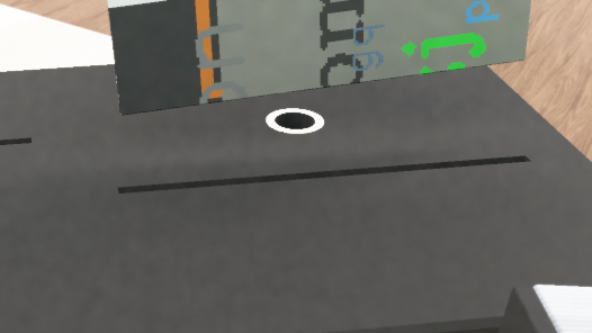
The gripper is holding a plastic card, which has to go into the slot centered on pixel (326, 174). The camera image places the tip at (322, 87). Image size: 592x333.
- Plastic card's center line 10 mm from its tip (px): (322, 11)
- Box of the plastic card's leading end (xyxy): [130, 60, 514, 114]
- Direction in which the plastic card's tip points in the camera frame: [0.11, 0.85, 0.51]
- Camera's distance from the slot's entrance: 13.2 cm
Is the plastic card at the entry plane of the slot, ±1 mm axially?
No
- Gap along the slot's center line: 8.5 mm
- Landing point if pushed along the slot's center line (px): (317, 145)
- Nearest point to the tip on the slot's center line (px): (333, 114)
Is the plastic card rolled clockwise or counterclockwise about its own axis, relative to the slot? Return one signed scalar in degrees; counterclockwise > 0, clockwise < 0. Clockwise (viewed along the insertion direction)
-1
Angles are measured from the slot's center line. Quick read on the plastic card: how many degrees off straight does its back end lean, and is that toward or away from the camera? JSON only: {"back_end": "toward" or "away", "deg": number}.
{"back_end": "away", "deg": 3}
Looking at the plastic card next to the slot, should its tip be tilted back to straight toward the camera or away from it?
Its tip should be tilted back away from the camera.
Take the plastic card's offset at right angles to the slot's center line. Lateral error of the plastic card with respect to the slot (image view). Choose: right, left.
Left
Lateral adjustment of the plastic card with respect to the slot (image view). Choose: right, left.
Right
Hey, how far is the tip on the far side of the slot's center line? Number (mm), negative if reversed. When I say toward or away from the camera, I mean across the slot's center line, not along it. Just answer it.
8.1
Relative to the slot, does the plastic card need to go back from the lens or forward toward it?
Forward toward the lens, 8.1 mm.
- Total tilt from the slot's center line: 7 degrees
